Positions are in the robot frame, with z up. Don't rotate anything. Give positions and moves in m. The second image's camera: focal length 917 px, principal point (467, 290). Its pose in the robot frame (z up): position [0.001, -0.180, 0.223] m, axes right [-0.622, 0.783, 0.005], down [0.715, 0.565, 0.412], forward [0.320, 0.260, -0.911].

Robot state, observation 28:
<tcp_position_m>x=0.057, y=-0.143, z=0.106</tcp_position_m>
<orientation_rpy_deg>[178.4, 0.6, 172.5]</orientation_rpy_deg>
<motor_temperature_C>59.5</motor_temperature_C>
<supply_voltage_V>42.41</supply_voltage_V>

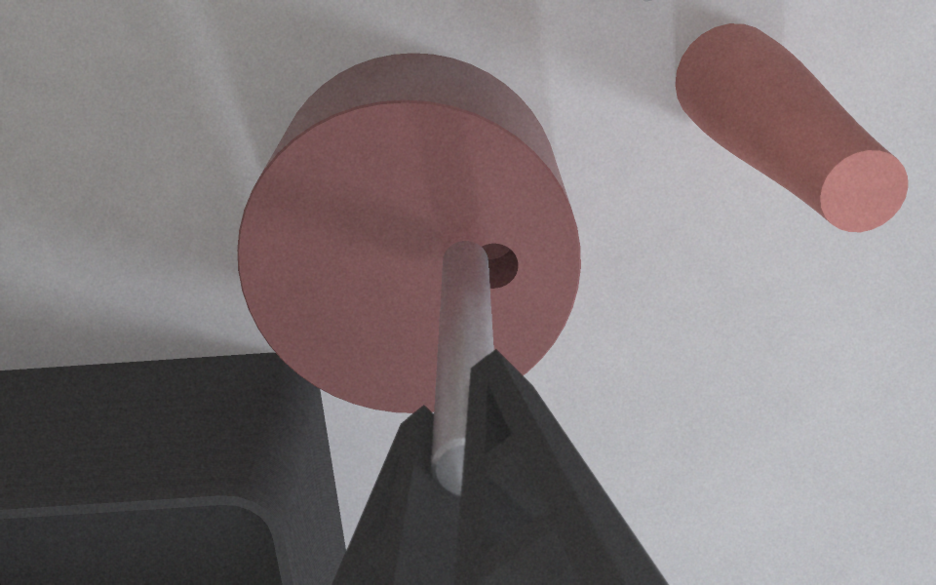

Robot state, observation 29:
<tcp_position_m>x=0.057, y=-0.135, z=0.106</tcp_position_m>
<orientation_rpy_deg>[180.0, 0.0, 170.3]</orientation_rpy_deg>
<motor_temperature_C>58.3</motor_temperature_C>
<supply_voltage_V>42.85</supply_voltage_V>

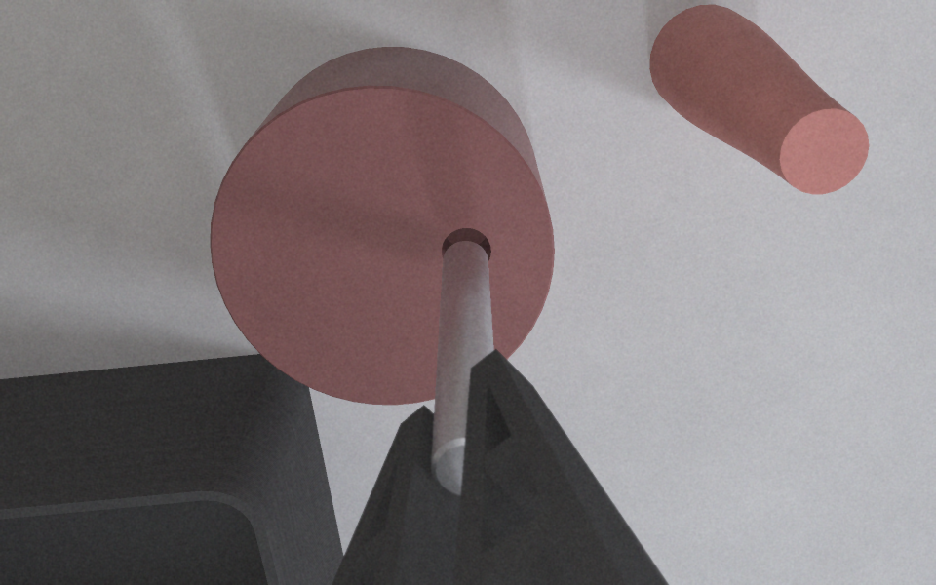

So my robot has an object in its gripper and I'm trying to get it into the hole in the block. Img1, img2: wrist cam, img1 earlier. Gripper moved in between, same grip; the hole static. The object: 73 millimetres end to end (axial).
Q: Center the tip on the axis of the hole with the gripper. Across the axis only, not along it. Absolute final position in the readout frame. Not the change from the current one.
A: x=0.057, y=-0.135, z=0.106

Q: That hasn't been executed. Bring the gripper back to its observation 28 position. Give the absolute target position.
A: x=0.057, y=-0.143, z=0.106
